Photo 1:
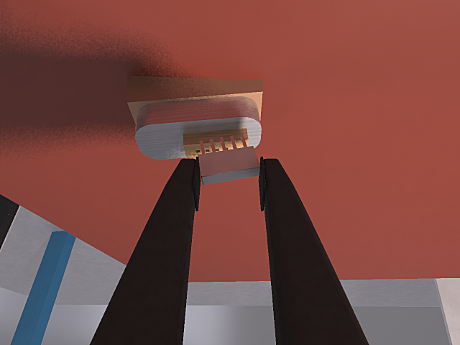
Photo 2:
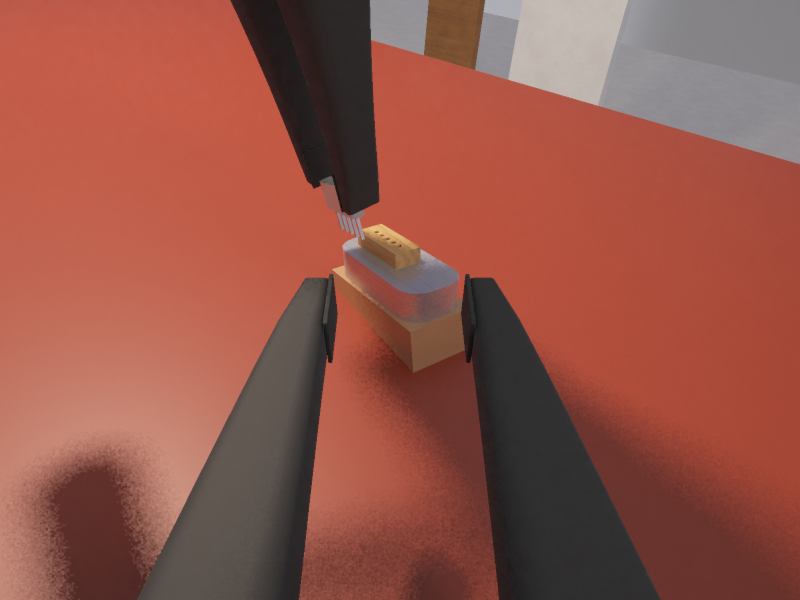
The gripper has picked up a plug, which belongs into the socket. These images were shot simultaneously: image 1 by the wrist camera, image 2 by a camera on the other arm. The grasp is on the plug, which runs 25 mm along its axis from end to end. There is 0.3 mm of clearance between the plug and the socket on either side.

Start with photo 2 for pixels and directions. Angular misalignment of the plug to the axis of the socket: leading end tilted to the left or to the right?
right

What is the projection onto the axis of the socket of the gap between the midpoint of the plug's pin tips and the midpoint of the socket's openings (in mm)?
6.1 mm

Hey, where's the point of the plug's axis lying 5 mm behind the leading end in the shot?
(349, 224)

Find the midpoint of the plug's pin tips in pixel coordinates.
(352, 233)

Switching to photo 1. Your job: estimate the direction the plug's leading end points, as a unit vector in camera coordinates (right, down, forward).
[-0.19, -0.73, 0.66]

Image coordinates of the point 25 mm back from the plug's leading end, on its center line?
(231, 175)

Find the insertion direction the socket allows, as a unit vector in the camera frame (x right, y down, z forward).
[-0.09, -0.84, 0.54]

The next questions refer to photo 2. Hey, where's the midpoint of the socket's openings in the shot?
(387, 238)

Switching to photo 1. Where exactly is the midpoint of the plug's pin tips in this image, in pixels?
(221, 138)

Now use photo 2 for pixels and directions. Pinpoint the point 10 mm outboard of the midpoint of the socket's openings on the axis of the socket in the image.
(387, 219)

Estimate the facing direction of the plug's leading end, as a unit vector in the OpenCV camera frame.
[0.21, 0.84, 0.50]

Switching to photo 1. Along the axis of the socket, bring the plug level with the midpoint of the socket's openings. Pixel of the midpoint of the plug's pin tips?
(220, 128)

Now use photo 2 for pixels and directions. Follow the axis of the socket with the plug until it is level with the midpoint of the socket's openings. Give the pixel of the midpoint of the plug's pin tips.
(353, 245)

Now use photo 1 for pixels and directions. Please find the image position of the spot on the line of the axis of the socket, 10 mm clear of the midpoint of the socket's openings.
(217, 165)

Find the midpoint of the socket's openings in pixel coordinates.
(216, 150)

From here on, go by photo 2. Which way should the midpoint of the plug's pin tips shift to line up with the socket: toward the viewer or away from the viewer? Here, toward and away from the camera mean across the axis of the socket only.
away
